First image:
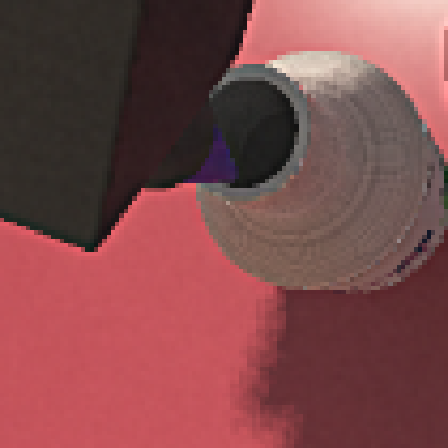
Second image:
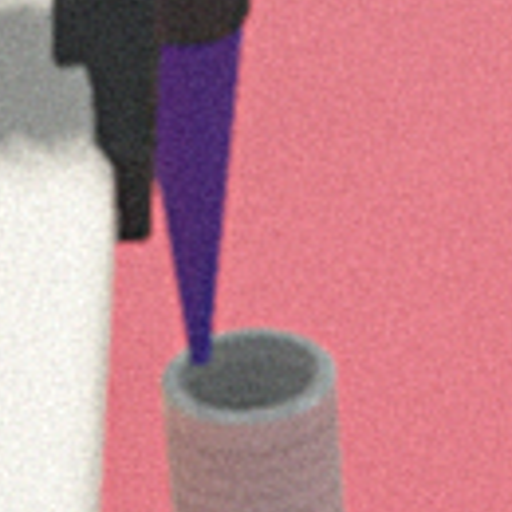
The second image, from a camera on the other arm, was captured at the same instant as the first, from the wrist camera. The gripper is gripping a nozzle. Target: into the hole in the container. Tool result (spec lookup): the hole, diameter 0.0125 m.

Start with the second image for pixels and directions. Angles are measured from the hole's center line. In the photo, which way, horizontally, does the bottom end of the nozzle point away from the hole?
Left
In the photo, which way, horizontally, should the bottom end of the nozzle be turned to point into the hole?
Right
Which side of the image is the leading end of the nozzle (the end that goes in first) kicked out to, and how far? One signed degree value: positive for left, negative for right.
2°
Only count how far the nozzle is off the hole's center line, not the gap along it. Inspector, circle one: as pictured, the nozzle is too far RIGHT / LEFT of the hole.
Left
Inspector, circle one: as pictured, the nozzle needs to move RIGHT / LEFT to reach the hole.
Right
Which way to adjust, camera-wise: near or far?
Near.
